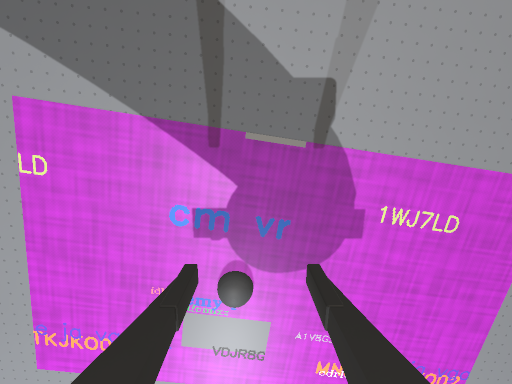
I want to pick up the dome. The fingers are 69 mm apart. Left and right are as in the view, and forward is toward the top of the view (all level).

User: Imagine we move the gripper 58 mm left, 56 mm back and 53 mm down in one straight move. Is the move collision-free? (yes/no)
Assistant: no

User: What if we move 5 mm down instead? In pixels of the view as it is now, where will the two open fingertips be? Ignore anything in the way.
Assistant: [200, 269] and [304, 269]

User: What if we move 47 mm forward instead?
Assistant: [193, 202] and [310, 203]

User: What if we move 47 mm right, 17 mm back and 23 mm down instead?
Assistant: [268, 274] and [357, 274]
